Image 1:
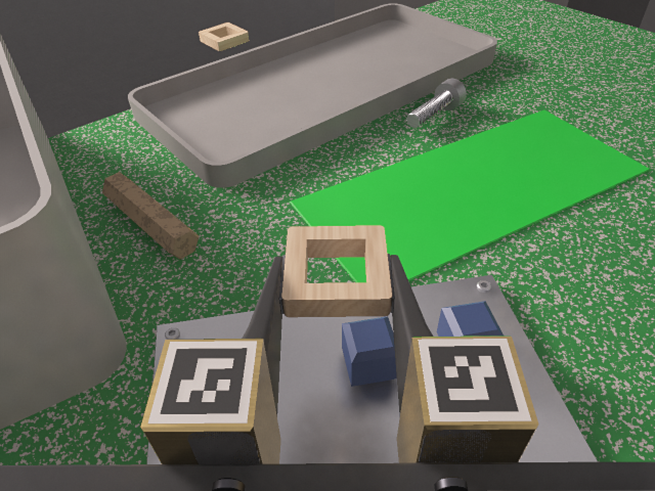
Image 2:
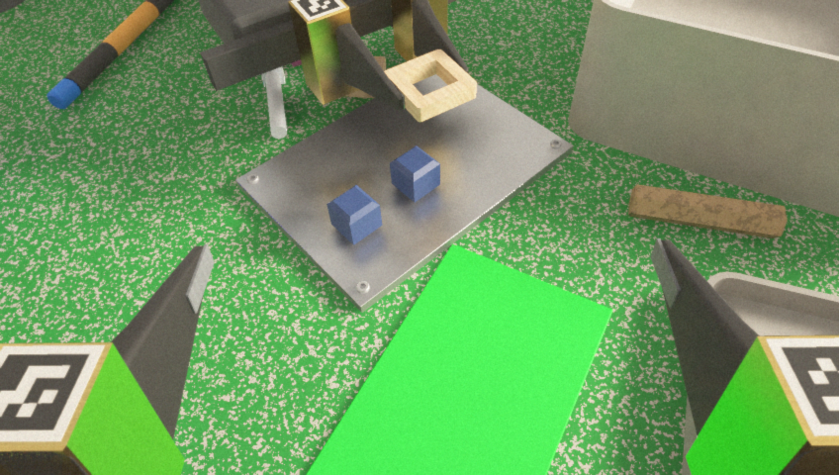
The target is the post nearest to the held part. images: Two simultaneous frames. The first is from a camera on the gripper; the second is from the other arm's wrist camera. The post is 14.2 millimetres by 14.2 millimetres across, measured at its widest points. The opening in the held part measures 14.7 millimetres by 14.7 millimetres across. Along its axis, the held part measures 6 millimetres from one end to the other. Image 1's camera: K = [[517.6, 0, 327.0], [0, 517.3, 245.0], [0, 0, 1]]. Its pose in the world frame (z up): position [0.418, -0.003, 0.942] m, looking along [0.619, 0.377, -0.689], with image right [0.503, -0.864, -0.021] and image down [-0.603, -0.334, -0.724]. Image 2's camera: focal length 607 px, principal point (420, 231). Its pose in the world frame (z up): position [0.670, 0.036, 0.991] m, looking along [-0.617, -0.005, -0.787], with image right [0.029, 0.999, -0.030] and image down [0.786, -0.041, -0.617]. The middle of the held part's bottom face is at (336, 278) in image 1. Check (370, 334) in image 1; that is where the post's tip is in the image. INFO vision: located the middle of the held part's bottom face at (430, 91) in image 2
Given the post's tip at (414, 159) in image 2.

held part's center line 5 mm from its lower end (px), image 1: (336, 264)
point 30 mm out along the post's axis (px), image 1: (375, 261)
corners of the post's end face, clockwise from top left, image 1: (349, 323), (383, 318), (393, 346), (357, 352)
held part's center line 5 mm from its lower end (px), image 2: (429, 80)
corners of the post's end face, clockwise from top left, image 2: (396, 159), (415, 146), (433, 160), (413, 173)
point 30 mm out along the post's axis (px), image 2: (411, 99)
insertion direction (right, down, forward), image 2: [0.03, 0.62, 0.79]
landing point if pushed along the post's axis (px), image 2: (431, 146)
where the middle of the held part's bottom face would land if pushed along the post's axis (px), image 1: (337, 343)

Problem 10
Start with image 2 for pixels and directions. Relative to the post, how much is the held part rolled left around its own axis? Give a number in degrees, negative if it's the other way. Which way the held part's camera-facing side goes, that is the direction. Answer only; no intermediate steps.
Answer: 10

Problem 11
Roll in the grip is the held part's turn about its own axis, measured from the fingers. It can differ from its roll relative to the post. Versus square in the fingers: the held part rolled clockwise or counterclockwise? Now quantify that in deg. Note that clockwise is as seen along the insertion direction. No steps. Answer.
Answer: 0°

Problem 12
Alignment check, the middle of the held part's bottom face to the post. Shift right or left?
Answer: left

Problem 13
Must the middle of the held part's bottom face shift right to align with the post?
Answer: no

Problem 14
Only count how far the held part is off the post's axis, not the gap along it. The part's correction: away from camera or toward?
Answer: Toward the camera.
